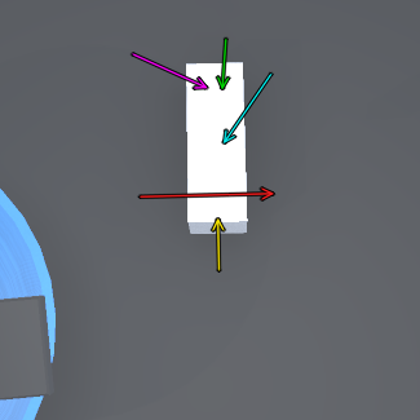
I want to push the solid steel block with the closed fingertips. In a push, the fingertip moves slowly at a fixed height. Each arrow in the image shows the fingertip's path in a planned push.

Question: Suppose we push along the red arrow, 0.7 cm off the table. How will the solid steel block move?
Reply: It slides, and turns counterclockwise by about 55° (seen from above).
